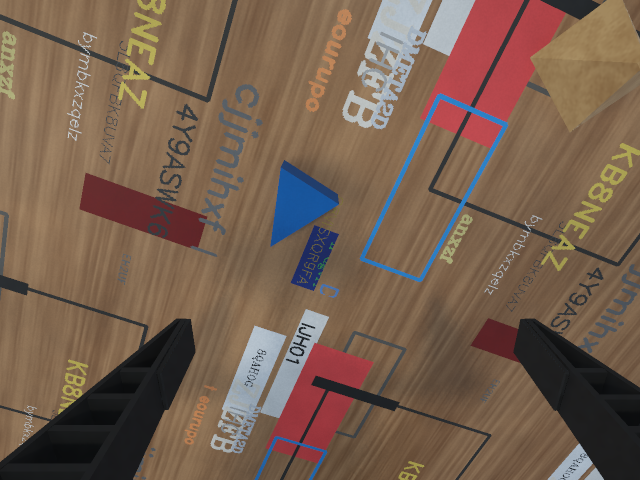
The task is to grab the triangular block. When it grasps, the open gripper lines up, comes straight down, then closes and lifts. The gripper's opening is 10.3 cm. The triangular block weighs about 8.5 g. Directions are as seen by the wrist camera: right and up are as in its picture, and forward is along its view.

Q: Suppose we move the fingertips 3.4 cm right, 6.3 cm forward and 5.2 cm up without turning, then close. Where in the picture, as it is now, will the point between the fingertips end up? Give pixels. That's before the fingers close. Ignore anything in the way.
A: (414, 194)

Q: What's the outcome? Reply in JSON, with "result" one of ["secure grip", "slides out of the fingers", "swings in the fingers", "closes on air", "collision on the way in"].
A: {"result": "collision on the way in"}

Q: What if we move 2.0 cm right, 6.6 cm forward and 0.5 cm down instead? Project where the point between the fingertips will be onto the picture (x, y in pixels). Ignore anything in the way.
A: (383, 313)

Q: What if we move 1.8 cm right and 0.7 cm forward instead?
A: (406, 330)

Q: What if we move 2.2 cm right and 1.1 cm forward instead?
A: (414, 327)

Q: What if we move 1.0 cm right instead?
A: (386, 335)

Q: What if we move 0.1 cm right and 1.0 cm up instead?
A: (357, 304)

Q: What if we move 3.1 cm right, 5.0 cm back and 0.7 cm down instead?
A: (536, 434)
